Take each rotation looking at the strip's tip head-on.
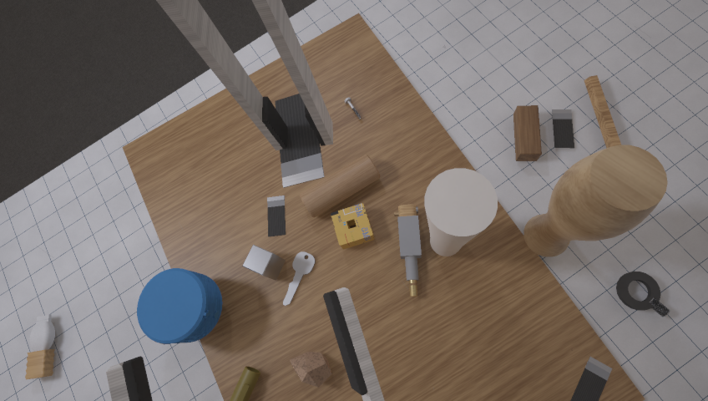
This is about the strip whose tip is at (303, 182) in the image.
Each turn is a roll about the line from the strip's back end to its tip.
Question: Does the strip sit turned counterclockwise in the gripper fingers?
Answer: Yes
